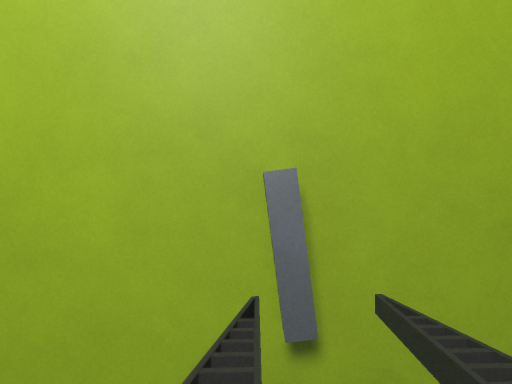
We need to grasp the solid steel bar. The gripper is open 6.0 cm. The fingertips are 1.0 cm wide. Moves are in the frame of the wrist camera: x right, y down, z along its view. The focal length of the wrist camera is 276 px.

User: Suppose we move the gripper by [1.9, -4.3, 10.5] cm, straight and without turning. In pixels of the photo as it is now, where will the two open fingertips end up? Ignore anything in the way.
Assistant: [278, 210] and [345, 209]

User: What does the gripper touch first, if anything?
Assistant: The solid steel bar
